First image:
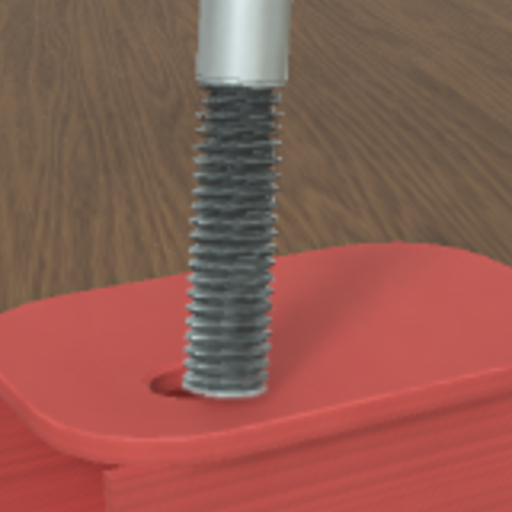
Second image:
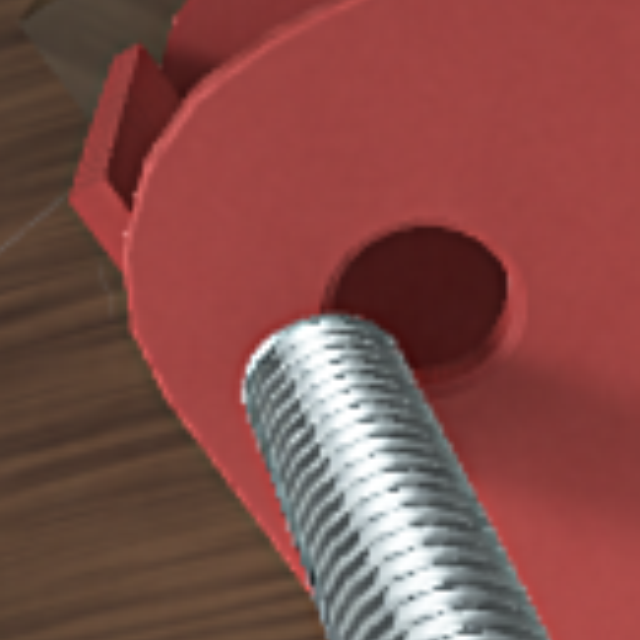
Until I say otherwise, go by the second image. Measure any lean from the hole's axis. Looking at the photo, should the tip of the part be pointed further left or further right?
It should be pointed further right.
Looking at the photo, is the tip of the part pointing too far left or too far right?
It's pointing too far left.
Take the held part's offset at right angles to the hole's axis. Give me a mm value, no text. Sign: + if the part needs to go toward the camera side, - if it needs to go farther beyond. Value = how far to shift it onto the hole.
3.3
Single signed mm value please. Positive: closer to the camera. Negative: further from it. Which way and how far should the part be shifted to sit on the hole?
3.3
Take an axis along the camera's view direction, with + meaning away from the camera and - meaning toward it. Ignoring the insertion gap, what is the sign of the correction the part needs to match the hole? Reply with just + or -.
-
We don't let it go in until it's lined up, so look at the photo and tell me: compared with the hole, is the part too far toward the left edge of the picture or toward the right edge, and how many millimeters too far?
Toward the left edge, 8.1 mm
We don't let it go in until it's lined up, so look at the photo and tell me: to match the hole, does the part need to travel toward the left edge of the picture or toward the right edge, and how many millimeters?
Toward the right edge, 8.1 mm
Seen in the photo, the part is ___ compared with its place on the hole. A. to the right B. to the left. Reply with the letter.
B
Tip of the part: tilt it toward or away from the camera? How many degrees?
Away, 7°
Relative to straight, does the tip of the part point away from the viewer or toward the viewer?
toward
